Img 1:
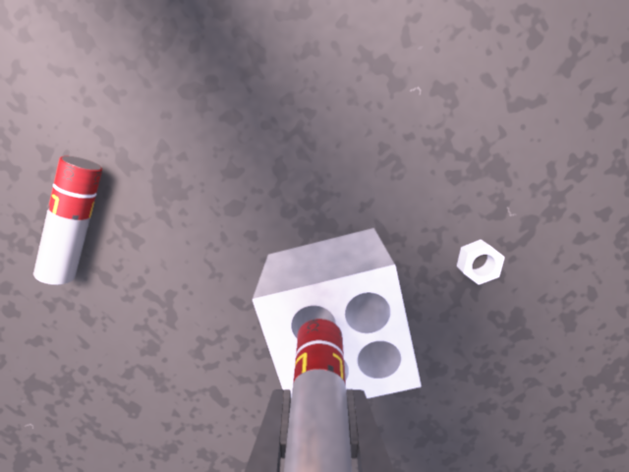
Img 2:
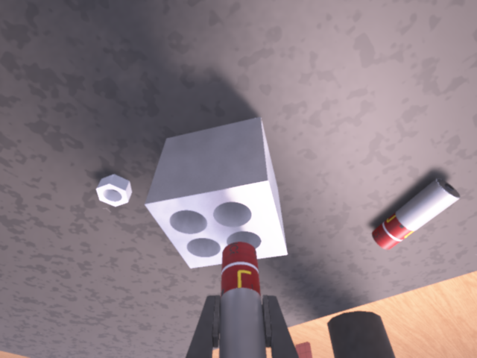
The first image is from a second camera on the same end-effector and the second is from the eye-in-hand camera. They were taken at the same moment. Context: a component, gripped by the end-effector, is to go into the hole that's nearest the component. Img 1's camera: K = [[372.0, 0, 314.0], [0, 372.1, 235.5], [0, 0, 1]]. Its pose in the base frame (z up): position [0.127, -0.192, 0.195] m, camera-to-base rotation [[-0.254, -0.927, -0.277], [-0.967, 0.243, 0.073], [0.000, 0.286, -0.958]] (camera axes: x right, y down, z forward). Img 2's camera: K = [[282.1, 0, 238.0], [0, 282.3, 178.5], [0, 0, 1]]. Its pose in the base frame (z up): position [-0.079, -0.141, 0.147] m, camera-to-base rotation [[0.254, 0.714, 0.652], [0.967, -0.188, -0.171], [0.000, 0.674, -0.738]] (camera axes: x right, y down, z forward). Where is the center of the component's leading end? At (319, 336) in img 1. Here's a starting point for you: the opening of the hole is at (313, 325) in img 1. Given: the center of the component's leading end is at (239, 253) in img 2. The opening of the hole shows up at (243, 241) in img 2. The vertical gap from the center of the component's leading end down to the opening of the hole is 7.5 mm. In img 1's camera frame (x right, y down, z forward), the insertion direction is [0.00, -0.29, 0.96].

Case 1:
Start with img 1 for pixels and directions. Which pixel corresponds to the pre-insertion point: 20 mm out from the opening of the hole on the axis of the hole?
(313, 353)

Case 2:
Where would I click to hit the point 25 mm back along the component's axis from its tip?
(319, 385)

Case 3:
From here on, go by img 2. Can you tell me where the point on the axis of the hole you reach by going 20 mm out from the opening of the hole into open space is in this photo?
(244, 275)

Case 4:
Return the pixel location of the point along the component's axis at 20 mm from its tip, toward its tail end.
(240, 286)

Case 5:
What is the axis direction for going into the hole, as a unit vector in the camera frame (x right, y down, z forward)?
[0.00, -0.67, 0.74]

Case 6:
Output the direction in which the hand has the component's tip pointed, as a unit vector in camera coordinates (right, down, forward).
[-0.02, -0.56, 0.83]

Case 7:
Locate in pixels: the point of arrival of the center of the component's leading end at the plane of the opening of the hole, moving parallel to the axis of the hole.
(239, 241)

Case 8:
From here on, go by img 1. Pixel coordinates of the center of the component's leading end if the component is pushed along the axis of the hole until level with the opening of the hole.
(319, 326)

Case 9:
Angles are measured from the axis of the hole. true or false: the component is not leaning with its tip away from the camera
true

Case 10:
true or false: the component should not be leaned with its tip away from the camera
false

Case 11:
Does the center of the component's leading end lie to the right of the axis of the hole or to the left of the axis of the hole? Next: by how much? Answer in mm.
2.6 mm right
